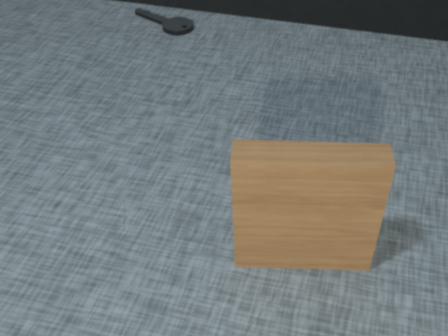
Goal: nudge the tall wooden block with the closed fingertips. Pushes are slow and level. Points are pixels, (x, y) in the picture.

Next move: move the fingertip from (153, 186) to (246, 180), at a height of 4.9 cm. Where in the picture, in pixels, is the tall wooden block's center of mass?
(306, 210)

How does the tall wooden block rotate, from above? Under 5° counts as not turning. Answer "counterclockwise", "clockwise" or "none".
none
